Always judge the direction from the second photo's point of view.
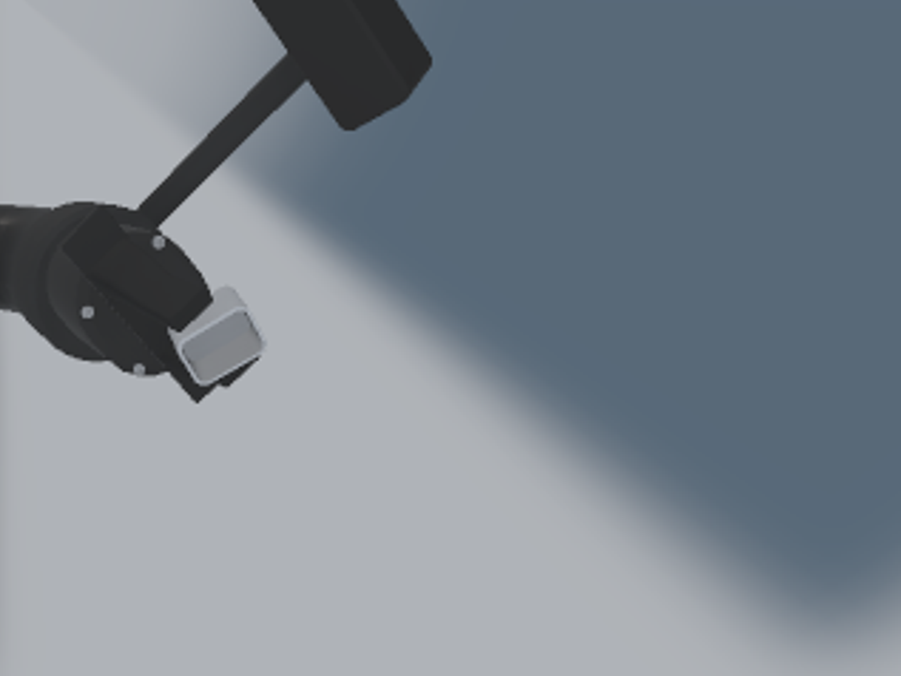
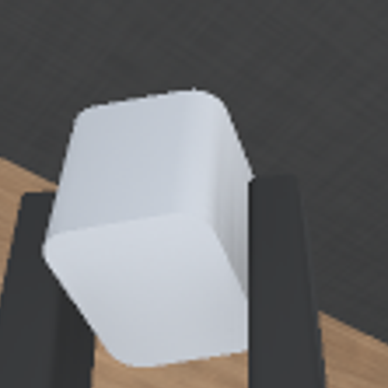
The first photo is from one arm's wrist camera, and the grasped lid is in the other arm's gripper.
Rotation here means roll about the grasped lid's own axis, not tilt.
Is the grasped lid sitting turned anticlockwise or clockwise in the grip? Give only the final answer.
Anticlockwise
